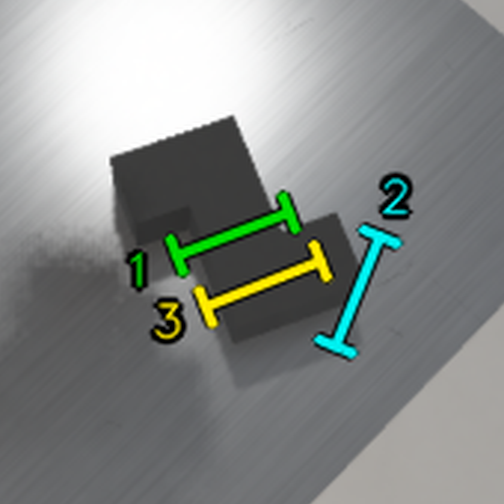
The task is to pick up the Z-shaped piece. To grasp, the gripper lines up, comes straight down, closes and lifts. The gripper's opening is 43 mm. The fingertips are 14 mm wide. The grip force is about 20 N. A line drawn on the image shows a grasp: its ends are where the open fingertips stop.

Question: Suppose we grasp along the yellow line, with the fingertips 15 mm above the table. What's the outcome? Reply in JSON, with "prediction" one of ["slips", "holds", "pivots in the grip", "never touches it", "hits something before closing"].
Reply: {"prediction": "hits something before closing"}
